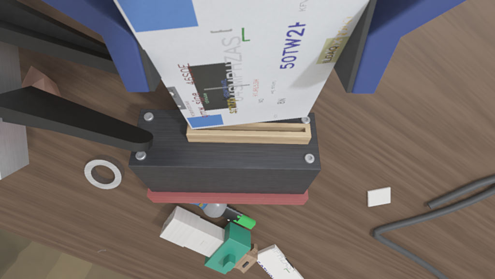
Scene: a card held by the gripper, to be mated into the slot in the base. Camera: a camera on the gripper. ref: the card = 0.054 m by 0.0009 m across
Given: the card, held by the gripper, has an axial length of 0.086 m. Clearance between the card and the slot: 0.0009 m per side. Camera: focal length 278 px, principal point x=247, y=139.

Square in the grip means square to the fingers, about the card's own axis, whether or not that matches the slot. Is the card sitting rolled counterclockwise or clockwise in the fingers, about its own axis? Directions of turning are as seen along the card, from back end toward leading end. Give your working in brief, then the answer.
Across its leading end, its midline runs from x=194, y=128 to x=303, y=116
Square in the fingers, that would run from x=194, y=121 to x=304, y=122
So it's rolled about 7° counterclockwise
So: counterclockwise

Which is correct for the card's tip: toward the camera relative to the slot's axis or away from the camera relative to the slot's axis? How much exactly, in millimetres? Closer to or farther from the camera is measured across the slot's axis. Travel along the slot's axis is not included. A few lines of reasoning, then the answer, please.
Leading end at x=249, y=122, slot at x=249, y=128
Gap along the axis ≈ 6.8 mm
Pushed straight in, it lands at x=249, y=129
Its miss has a component of 0.9 px toward the camera
Scale that way ≈ 1.77 px/mm
Offset = 0.9 / 1.77 = 0.5 mm
So: 0.5 mm toward

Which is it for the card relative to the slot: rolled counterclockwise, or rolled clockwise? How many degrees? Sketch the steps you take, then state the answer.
Across its leading end, its midline runs from x=194, y=128 to x=303, y=116
Matched to the slot, that would run from x=194, y=121 to x=304, y=122
So it's rolled about 7° counterclockwise
So: 7° counterclockwise

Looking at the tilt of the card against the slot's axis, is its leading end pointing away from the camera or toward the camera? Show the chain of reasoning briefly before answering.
If it were straight, the card would be seen about 31° from end-on
It's seen about 20° from end-on
Its back end leans 31 - 20 = 11° toward the camera, so its leading end points away from the camera
So: away

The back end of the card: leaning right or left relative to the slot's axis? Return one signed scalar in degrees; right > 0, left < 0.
-1

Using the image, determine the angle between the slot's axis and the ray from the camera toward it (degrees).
30

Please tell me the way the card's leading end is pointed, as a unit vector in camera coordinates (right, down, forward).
[0.01, 0.29, 0.96]
